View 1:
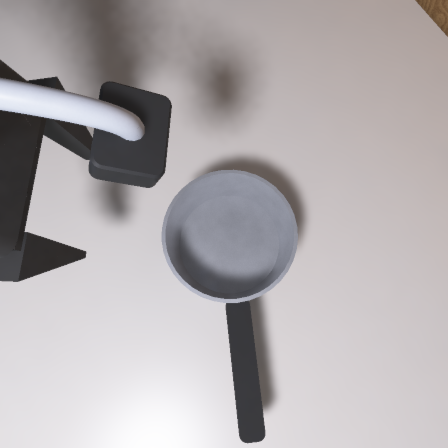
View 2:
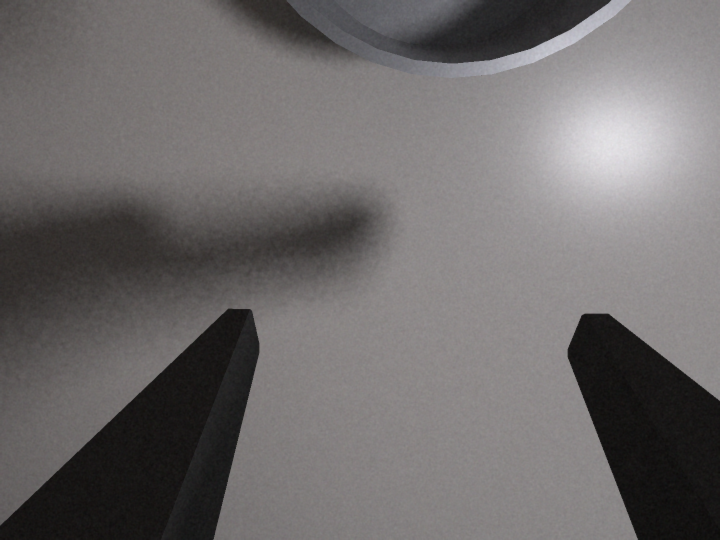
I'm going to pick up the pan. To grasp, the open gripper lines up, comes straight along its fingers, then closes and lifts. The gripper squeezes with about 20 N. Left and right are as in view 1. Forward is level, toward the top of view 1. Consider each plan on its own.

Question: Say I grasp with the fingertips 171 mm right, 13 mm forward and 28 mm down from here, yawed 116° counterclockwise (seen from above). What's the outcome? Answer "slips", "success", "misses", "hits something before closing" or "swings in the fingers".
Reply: misses

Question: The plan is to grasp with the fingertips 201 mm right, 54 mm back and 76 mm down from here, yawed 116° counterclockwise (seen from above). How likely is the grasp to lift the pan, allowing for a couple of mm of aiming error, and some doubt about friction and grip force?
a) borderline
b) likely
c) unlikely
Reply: c
